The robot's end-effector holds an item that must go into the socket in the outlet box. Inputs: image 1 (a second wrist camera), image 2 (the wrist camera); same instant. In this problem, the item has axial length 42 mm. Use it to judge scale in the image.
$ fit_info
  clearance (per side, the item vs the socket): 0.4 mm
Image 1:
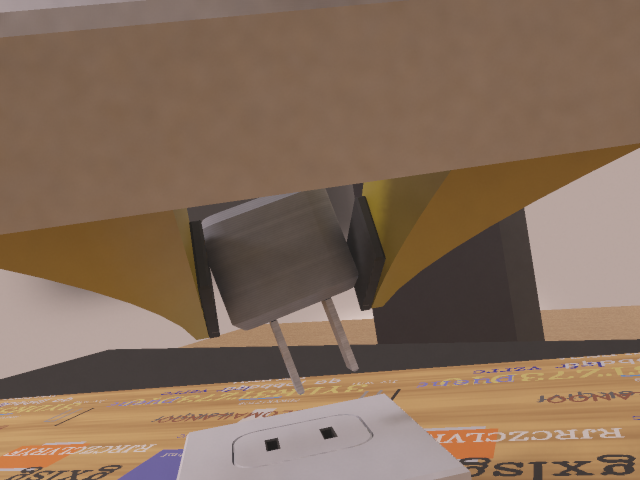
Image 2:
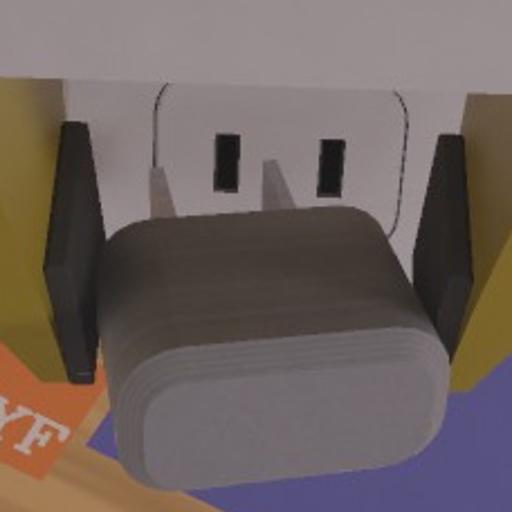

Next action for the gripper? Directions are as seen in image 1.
Tilt the item's rear end 12° right and 2° towards the camera, pivoting on its tip. Shift the item 7.8 mm left and 2.0 mm away from the camera. Then guide it straight in.
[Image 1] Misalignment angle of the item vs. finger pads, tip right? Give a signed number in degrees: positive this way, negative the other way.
12
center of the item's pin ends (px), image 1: [327, 380]
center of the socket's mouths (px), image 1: [300, 438]
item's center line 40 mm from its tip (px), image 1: [261, 211]
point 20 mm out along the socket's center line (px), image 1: [286, 350]
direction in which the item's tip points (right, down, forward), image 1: [0.36, 0.93, -0.03]
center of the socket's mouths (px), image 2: [279, 166]
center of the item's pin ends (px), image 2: [212, 186]
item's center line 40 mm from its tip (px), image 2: [286, 408]
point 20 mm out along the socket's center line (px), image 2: [278, 243]
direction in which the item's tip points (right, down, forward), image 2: [-0.24, -0.50, 0.84]
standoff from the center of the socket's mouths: 12.2 mm
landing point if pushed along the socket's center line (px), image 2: [217, 142]
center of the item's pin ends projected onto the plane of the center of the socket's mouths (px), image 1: [335, 435]
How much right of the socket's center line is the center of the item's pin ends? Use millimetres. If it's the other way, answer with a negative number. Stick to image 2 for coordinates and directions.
-7.6
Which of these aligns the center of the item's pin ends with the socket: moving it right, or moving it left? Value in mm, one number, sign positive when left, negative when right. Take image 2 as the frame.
-7.6
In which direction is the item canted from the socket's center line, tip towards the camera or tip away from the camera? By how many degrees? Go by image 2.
towards, 3°
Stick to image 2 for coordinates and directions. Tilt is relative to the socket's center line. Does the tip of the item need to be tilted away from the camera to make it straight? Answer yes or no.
yes
